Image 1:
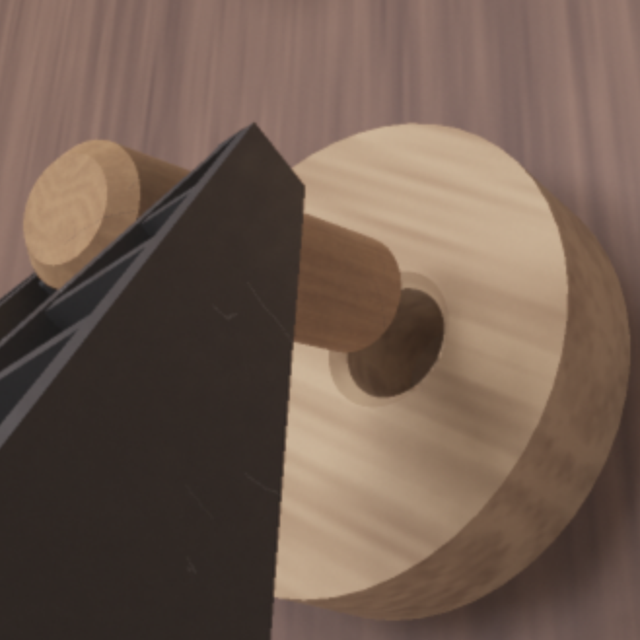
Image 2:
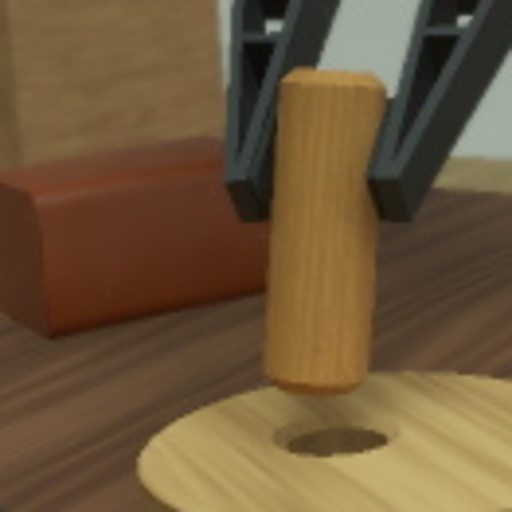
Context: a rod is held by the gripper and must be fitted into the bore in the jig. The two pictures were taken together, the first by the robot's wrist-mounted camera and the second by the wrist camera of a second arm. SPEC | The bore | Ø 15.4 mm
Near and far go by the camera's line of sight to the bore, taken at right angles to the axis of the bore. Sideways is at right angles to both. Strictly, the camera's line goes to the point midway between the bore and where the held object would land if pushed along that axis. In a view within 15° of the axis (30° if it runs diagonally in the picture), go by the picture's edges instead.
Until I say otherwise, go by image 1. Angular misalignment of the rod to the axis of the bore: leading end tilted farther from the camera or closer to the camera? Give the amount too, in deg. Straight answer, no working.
5° farther
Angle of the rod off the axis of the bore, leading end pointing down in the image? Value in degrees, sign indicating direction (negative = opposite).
-9
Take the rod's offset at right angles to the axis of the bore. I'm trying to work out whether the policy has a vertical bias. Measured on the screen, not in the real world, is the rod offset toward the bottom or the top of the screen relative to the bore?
Top
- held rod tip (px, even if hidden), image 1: (362, 296)
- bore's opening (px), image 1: (387, 337)
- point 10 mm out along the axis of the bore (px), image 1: (341, 311)
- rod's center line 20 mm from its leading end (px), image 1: (252, 264)
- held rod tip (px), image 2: (314, 388)
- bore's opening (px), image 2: (336, 433)
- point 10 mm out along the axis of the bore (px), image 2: (331, 368)
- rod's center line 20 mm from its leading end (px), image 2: (322, 250)
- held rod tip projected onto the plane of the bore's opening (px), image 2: (318, 438)
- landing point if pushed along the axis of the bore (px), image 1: (396, 317)
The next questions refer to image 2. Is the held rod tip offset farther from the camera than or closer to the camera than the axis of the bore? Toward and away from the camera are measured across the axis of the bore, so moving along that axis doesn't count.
closer
